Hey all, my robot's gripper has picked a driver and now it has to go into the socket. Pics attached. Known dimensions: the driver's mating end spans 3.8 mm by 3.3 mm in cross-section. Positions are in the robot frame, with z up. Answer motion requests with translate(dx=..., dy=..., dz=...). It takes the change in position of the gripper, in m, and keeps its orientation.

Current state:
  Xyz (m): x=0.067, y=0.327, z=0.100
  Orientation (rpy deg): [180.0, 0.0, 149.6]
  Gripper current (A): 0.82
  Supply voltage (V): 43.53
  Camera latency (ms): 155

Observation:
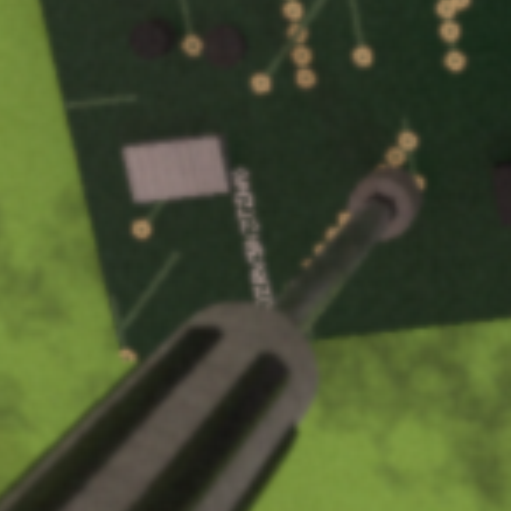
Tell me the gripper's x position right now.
0.067 m
